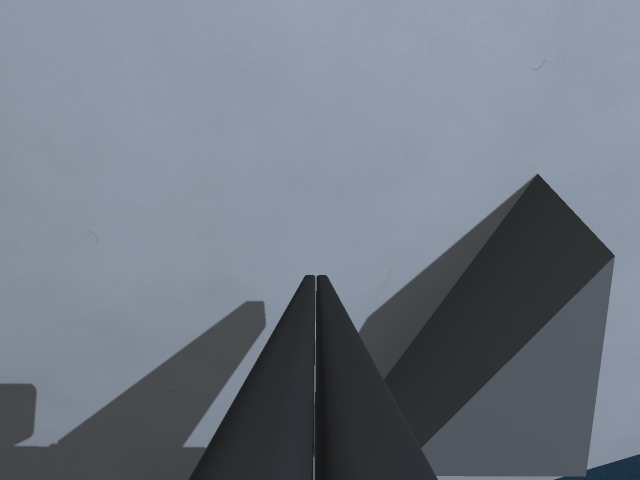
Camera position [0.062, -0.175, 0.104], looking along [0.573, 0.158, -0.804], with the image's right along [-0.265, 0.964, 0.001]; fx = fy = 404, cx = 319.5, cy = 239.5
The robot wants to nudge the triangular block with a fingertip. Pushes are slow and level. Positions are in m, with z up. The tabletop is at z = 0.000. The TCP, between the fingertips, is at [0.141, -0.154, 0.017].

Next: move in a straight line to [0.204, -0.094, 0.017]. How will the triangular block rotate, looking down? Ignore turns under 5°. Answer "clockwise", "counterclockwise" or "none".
counterclockwise

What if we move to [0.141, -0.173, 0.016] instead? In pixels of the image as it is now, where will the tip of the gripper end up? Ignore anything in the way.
[252, 275]
